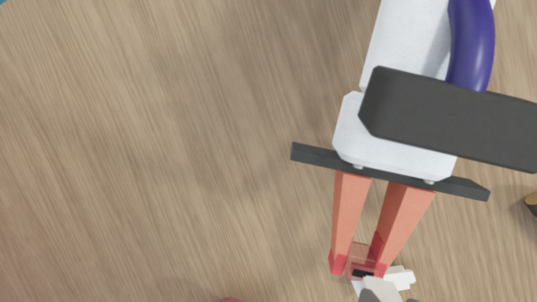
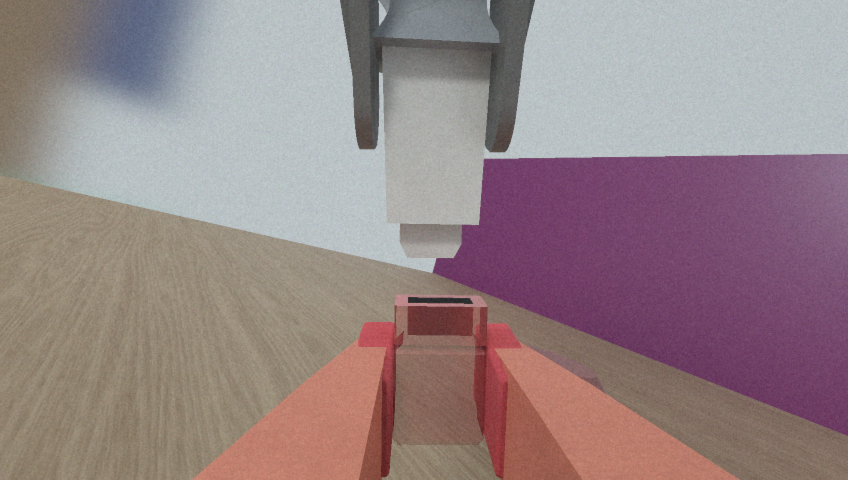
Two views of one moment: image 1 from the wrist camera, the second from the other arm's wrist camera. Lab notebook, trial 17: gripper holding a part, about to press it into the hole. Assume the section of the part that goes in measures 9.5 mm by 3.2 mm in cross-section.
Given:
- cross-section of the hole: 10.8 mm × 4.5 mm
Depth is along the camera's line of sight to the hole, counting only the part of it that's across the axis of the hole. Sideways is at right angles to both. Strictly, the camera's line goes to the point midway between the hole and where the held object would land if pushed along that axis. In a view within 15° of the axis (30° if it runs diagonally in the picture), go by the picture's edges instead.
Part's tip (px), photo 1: (373, 278)
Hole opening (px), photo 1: (363, 274)
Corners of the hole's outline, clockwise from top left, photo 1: (353, 268), (374, 273), (372, 280), (351, 275)
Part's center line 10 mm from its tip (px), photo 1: (378, 293)
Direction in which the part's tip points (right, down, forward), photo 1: [0.08, -0.27, 0.96]
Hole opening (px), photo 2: (439, 300)
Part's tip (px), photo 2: (429, 256)
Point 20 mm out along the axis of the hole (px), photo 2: (442, 181)
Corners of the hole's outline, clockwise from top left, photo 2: (408, 297), (469, 297), (473, 303), (407, 302)
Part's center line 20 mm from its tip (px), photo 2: (432, 128)
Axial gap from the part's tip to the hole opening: 7.9 mm
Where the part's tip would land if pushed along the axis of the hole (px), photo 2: (428, 306)
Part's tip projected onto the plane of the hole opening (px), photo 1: (369, 268)
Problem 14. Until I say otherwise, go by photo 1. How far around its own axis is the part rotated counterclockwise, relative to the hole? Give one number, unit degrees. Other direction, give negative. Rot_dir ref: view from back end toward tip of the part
3
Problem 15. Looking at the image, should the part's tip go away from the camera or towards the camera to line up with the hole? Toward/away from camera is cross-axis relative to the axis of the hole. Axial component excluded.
Away
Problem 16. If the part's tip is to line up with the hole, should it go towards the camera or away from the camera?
Away
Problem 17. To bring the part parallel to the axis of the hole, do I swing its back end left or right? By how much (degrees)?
0°
